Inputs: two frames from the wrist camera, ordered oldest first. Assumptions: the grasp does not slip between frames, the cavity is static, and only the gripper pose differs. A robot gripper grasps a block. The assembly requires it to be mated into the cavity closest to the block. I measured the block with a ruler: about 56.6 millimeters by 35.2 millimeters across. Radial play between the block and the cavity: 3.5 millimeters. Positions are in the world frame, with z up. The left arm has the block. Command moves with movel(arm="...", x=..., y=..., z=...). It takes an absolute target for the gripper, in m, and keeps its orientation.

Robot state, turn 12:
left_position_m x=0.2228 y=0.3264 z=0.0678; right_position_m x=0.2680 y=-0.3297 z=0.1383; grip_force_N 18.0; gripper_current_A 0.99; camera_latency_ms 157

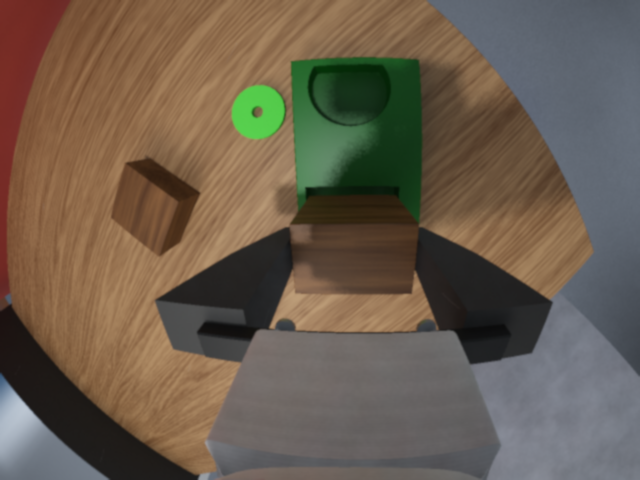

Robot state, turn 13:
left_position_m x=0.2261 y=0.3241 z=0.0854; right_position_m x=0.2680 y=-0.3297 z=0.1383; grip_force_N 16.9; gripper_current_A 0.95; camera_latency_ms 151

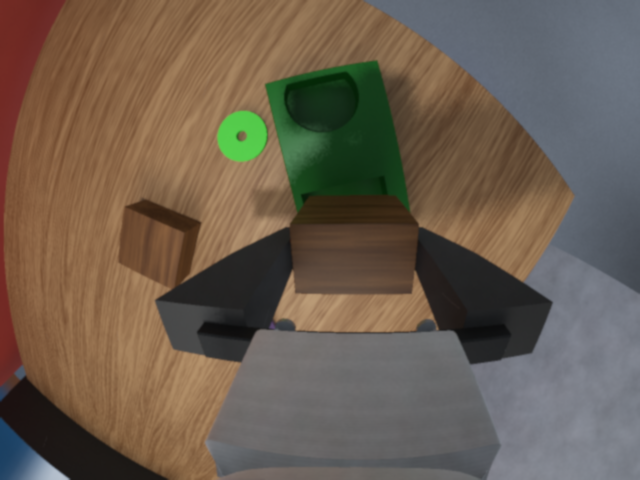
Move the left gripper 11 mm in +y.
movel(arm="left", x=0.2261, y=0.3351, z=0.0854)
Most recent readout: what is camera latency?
151 ms
